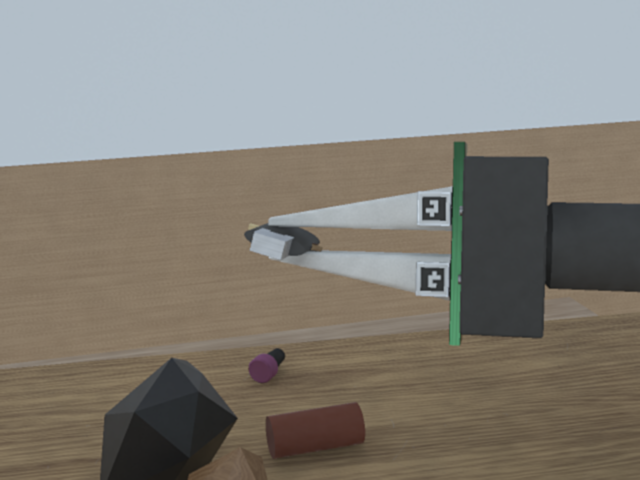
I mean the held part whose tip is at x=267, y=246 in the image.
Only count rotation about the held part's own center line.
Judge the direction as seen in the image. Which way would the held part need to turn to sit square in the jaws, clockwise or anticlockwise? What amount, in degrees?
15 deg anticlockwise
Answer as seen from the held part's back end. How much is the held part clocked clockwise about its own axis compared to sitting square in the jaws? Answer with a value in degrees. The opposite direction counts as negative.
-15
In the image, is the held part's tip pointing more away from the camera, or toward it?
toward
